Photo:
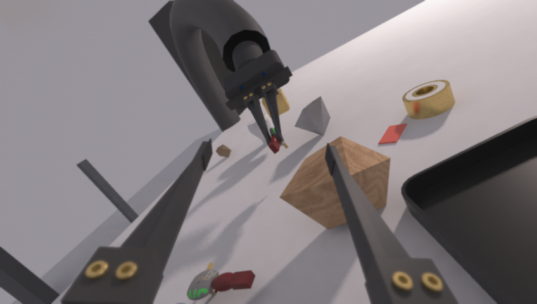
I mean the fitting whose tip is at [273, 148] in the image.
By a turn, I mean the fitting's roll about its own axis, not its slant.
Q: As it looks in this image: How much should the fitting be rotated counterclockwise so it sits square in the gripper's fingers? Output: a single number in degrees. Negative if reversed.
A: -11
